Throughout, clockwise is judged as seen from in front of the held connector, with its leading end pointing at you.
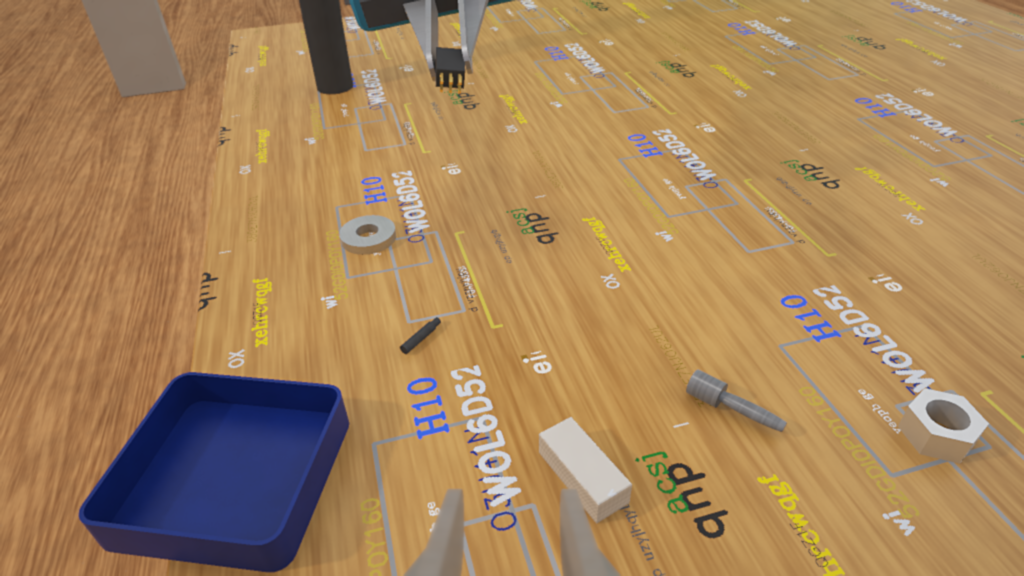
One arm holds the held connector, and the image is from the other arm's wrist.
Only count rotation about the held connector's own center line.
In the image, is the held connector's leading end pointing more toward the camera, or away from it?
toward

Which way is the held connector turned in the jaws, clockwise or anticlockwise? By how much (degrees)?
clockwise, 17°

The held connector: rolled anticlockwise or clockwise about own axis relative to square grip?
clockwise
